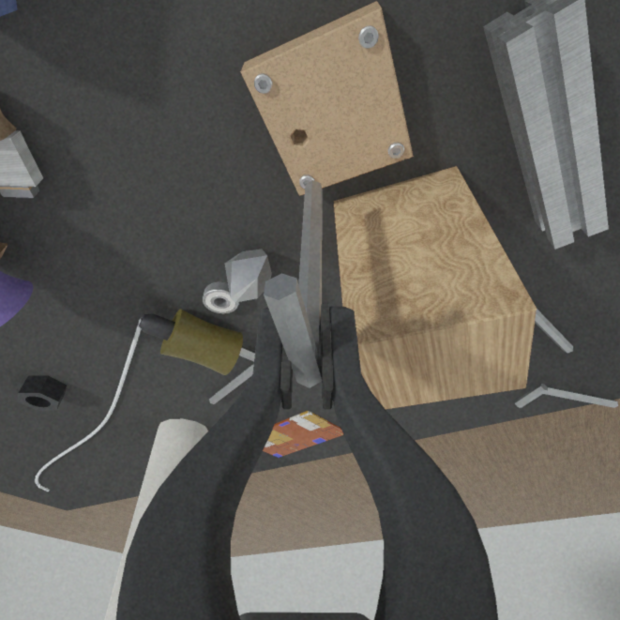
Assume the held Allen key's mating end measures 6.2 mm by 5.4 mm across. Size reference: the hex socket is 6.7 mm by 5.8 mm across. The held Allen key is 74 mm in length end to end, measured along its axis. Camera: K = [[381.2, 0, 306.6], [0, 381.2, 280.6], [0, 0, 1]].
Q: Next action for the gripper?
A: Roll the held Allen key 11 degrees counterclockwise, as seen from its rear end. Move the held Allen key 5.1 mm left and 8.2 mm to the near side. Then slide it straight in.
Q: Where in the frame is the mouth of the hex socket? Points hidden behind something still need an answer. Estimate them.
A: (299, 138)
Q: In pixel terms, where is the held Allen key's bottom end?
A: (313, 187)
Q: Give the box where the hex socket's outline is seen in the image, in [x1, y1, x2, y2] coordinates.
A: [290, 130, 308, 146]
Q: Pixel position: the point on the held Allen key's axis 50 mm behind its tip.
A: (309, 295)
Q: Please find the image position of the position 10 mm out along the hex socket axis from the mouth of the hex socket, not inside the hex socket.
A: (299, 151)
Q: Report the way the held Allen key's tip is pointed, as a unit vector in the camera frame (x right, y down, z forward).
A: [0.03, -0.71, 0.71]
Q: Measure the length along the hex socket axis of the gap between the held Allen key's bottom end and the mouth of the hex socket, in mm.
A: 19.7 mm
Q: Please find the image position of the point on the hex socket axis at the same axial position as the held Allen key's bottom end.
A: (298, 165)
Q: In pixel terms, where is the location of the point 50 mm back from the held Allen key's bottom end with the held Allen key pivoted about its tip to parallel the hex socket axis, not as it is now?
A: (316, 294)
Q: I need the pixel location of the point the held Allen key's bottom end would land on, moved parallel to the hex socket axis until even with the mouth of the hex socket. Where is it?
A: (313, 159)
